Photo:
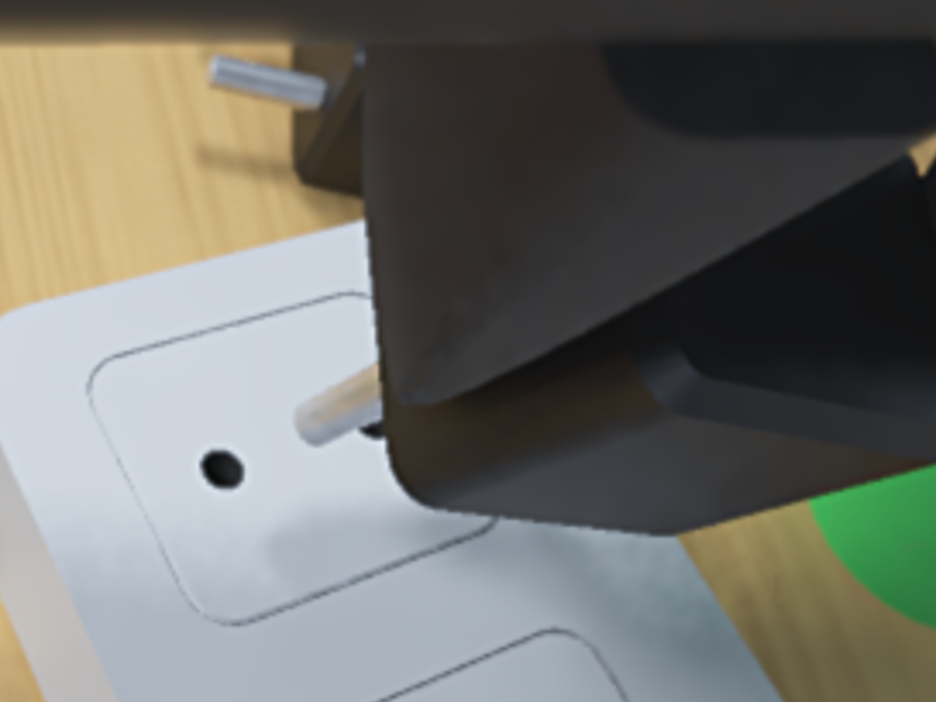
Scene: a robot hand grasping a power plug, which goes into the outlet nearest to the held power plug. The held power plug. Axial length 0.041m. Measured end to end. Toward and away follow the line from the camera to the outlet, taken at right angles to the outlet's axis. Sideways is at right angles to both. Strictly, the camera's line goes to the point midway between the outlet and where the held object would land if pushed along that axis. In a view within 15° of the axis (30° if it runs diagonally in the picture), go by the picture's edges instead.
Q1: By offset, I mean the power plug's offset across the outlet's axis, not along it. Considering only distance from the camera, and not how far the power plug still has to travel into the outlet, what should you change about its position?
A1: Move it farther from the camera
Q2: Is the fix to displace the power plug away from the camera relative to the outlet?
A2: Yes
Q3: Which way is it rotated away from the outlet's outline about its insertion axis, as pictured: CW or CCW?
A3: CW
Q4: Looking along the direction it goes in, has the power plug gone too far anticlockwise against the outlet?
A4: No
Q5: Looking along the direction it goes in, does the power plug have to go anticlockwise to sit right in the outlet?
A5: Yes
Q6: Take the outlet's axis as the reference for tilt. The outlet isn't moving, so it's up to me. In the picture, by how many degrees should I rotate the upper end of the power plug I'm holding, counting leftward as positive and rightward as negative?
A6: 15°
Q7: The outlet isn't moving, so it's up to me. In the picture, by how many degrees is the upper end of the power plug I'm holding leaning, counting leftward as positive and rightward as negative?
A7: -15°
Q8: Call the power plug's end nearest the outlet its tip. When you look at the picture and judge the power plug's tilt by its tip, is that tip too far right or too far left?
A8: The tip is too far left.
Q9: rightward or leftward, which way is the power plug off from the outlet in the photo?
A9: rightward
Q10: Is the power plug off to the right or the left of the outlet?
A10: It's off to the right.
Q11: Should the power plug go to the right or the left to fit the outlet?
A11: It should go to the left.
